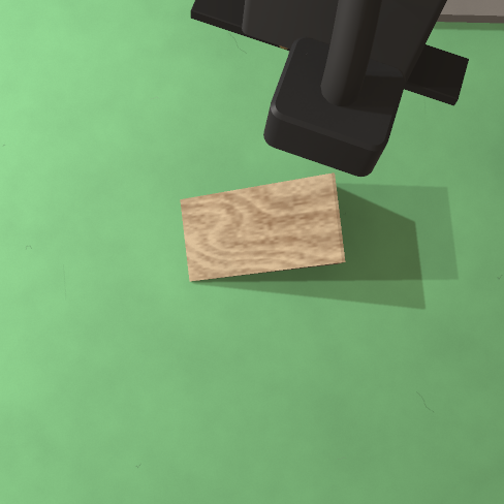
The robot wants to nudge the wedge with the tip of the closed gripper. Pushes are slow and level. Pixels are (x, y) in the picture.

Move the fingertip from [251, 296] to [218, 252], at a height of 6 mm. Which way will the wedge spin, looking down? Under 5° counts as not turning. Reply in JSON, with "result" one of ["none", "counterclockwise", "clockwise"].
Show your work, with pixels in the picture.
In the picture, it goes mostly up.
The center of mass is at [281, 227].
The push's line passes left of the center of mass.
Pushing up, left of the center of mass, turns it clockwise.
Answer: {"result": "clockwise"}
